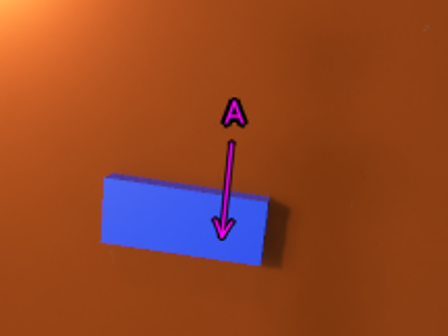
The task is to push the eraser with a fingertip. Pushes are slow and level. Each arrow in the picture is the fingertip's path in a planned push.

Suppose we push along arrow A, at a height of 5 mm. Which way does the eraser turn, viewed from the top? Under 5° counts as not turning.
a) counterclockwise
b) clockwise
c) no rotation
b
